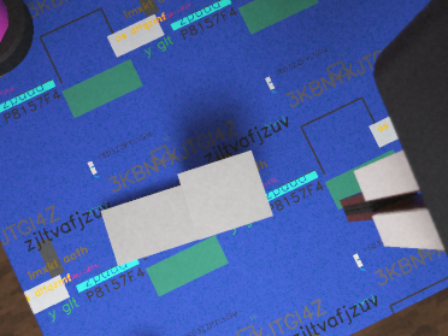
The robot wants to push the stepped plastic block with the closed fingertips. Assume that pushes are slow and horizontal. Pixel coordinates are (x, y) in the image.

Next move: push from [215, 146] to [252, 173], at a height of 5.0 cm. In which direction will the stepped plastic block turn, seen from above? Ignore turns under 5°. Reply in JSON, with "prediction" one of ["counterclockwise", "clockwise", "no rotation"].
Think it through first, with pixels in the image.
In the image, it goes mostly right.
The center of mass is at [210, 203].
The push's line passes above the center of mass.
Pushing right, above the center of mass, turns it clockwise.
Answer: {"prediction": "clockwise"}
